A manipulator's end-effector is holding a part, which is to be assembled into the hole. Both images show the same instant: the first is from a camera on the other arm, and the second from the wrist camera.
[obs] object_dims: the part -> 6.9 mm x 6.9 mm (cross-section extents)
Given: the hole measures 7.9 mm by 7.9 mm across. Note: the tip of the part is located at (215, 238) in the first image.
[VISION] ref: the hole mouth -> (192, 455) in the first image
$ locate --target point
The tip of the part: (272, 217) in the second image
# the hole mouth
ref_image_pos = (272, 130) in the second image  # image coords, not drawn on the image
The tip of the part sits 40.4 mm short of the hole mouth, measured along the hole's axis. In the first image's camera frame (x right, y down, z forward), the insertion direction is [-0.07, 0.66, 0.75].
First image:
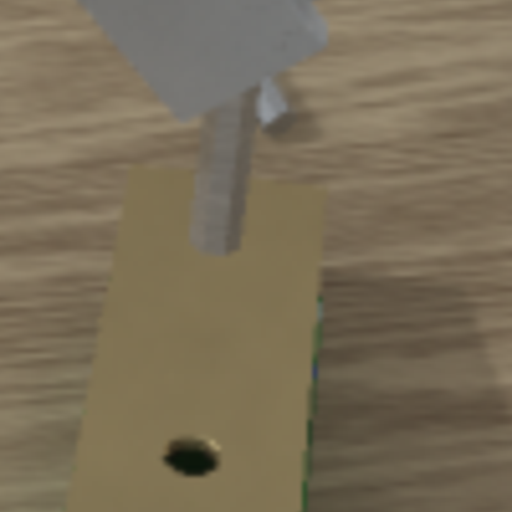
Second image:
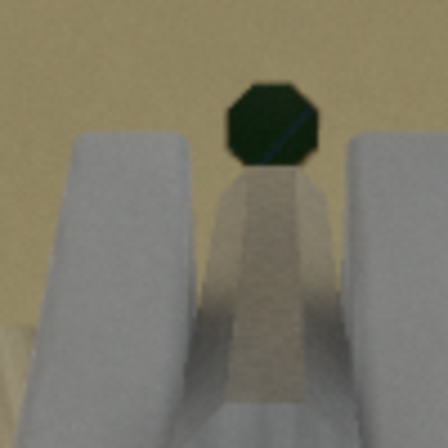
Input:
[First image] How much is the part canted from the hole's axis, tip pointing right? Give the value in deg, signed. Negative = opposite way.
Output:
0
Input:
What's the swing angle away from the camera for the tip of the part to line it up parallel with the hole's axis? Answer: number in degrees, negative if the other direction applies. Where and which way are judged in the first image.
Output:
0
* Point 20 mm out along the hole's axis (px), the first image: (203, 353)
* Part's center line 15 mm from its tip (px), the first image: (226, 145)
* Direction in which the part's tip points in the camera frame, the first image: [-0.07, 0.66, 0.75]
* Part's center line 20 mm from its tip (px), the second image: (271, 284)
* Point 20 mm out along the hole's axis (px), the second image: (272, 165)
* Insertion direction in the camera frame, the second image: [0.00, -0.16, 0.99]
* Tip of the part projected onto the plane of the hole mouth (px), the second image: (271, 132)
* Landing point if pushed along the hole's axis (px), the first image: (190, 455)
